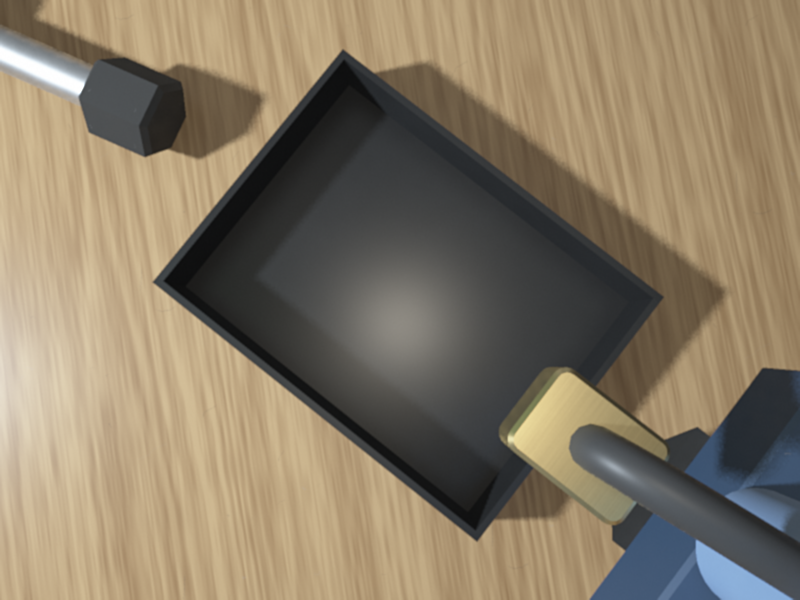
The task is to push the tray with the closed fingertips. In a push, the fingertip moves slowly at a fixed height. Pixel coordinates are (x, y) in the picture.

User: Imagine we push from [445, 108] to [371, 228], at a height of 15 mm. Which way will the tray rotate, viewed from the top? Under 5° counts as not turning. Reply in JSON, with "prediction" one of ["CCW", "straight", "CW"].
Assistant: {"prediction": "CCW"}
